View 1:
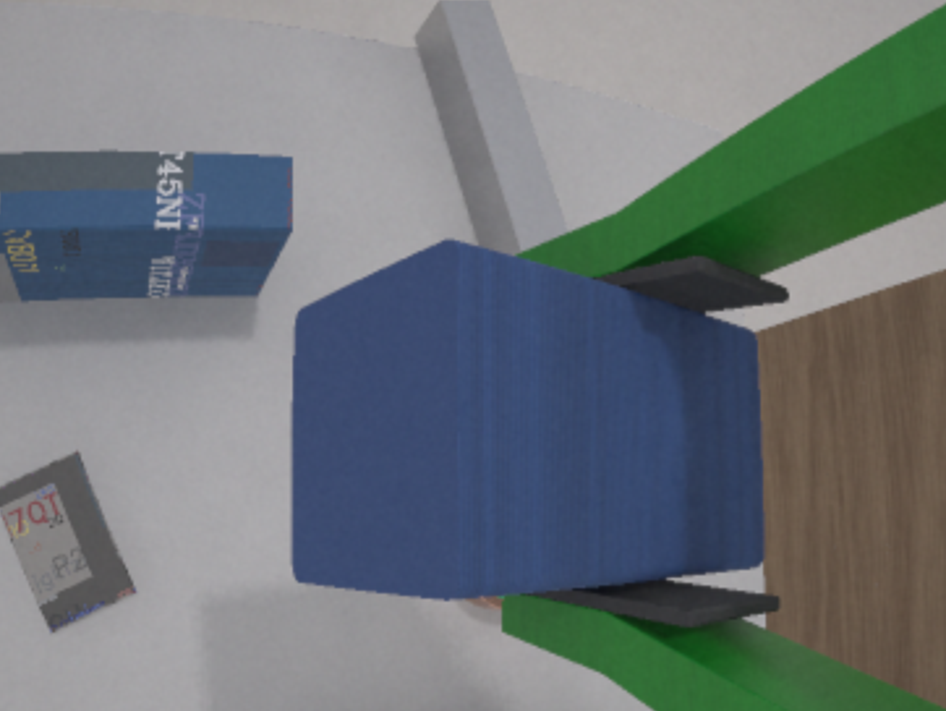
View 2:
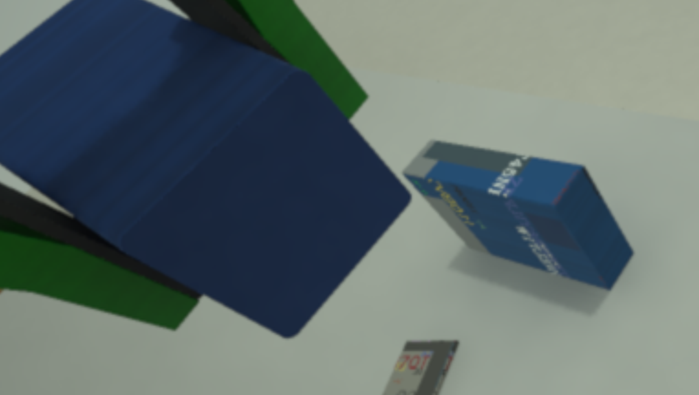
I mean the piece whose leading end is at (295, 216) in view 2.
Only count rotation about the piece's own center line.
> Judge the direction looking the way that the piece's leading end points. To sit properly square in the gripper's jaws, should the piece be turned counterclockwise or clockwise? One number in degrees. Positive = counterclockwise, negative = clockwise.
-4

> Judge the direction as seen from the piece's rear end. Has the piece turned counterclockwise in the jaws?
Yes

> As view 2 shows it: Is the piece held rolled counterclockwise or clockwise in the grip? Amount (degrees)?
4° clockwise

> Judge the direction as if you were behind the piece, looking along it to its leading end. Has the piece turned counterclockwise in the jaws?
Yes
